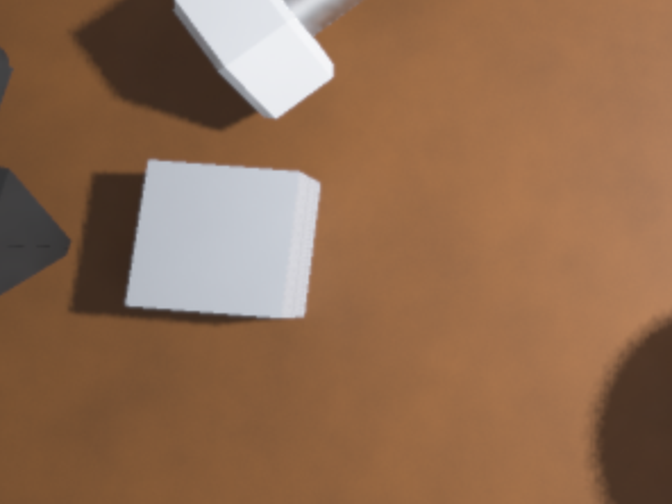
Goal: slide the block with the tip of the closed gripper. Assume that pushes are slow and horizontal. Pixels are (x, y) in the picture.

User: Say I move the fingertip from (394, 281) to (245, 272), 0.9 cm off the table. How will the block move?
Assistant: It slides, and turns clockwise by about 20° (seen from above).
